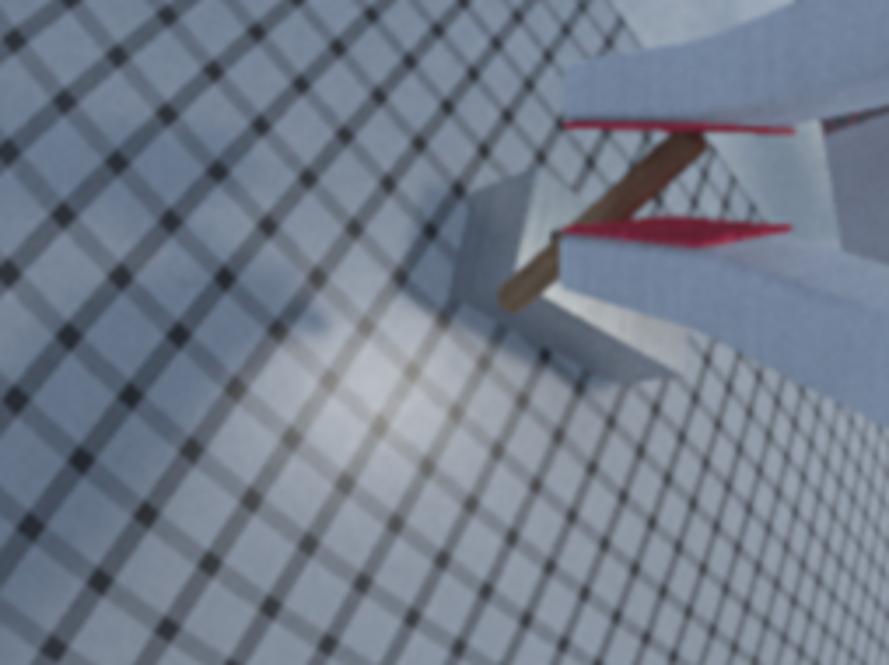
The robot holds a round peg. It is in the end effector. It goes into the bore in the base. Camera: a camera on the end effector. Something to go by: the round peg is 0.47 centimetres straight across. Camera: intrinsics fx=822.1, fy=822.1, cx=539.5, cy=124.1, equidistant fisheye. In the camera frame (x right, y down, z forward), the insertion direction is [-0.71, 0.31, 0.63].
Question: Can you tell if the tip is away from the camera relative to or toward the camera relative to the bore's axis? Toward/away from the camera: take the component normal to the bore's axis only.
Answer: Toward
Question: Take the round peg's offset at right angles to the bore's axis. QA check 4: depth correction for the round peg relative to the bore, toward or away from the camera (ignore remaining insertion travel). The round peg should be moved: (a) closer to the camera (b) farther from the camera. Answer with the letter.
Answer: b
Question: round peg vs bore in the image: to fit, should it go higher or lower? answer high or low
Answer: high
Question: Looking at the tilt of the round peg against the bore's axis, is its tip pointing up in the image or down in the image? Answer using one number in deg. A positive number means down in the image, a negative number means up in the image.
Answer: +20.8
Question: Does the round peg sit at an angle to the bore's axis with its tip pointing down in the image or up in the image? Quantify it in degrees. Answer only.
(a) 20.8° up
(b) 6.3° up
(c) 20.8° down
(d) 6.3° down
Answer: c
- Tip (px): [504, 304]
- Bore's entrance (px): [558, 243]
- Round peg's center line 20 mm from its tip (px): [592, 227]
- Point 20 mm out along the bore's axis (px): [652, 215]
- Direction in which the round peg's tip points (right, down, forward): [-0.60, 0.62, 0.50]
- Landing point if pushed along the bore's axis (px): [474, 311]
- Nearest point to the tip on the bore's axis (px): [587, 235]
